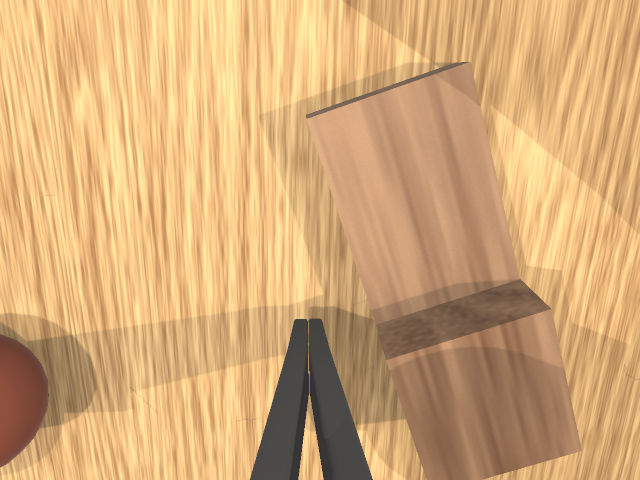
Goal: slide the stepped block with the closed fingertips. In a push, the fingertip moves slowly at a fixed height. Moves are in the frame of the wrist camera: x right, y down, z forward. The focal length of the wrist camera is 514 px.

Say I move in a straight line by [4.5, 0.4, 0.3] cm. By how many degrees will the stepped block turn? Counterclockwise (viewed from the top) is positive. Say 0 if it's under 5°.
18
